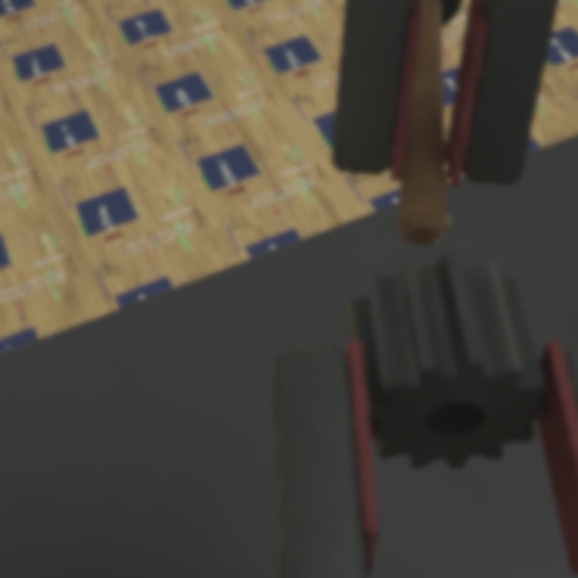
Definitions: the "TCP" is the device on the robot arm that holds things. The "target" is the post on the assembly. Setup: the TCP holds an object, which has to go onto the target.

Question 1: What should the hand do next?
Swing the object's rear end 8° left, pivoting on its leading end. Move the object 1.2 mm left and 0.9 mm to the far side. Then push it straight on.
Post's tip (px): (423, 236)
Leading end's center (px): (433, 311)
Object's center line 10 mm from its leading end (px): (445, 372)
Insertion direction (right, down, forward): [0.10, -0.76, 0.65]
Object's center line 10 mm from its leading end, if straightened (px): (435, 374)
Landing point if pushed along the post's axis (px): (432, 232)
